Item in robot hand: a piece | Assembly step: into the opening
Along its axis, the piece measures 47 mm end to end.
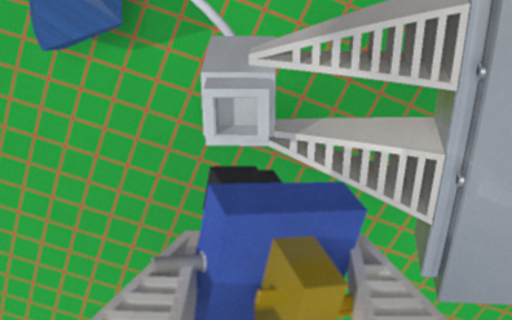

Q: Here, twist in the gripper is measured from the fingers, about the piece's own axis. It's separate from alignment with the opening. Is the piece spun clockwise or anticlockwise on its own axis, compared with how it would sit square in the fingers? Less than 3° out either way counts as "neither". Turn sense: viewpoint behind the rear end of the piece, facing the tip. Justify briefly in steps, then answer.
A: Across its tip, its midline runs from (206, 186) to (249, 185)
Square in the fingers, that would run from (206, 190) to (249, 181)
So it's rolled about 12° clockwise
Answer: Clockwise

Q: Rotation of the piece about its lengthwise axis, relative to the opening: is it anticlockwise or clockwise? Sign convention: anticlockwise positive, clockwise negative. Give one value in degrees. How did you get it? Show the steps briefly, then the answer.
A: Across its tip, its midline runs from (206, 186) to (249, 185)
Matched to the opening, that would run from (206, 190) to (249, 181)
So it's rolled about 12° clockwise
Answer: -12

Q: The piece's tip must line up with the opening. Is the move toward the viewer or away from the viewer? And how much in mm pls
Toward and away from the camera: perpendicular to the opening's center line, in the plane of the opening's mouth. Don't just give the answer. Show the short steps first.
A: Tip at (228, 185), opening at (236, 117)
Gap along the axis ≈ 30.8 mm
Pushed straight in, it lands at (236, 122)
Its miss has a component of 5.1 px away from the viewer
Scale that way ≈ 3.27 px/mm
Offset = 5.1 / 3.27 = 1.6 mm
Answer: 1.6 mm toward

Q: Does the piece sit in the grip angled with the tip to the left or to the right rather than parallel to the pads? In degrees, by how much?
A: 22° left
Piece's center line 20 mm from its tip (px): (258, 236)
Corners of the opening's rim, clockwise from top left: (214, 98), (257, 99), (257, 136), (216, 136)
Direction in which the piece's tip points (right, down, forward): [-0.36, -0.58, 0.73]
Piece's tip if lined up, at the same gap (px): (228, 180)
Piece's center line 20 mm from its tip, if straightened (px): (221, 240)
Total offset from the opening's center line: 1.6 mm
